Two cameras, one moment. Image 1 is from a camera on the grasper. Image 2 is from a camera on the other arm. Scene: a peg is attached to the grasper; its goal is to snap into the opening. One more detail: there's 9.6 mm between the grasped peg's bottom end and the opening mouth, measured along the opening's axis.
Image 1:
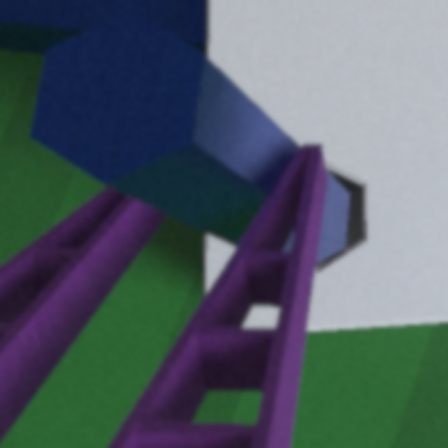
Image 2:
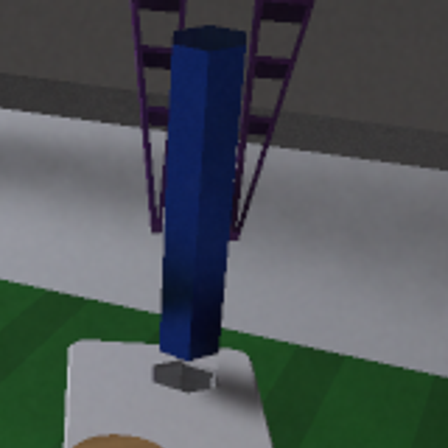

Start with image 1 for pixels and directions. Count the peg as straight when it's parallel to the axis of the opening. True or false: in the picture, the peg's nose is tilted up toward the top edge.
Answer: False

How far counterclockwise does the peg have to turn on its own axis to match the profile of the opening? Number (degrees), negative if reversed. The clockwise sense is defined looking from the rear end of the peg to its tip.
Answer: 5

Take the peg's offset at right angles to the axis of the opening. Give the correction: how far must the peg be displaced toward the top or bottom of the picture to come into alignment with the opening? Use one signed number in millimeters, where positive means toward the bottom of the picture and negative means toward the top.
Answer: -1.6 mm

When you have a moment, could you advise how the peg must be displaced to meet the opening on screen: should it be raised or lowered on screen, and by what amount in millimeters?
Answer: Raised, 1.6 mm

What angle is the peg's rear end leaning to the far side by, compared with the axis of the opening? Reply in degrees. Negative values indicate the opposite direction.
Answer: -3

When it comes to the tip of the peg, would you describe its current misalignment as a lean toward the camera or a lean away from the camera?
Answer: Away

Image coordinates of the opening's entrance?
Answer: (315, 214)

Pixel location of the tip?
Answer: (299, 219)

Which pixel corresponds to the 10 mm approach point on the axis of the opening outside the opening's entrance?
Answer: (299, 210)

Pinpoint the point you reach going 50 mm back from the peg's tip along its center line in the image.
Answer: (212, 159)

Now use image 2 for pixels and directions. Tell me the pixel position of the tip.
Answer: (189, 343)

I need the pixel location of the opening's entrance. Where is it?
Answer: (185, 375)

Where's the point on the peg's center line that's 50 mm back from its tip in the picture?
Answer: (200, 173)

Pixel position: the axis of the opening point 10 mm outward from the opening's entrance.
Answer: (189, 344)

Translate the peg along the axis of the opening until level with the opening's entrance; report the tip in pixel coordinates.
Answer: (185, 373)

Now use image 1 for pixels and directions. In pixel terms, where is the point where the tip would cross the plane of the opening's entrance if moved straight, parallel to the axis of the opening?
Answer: (315, 223)
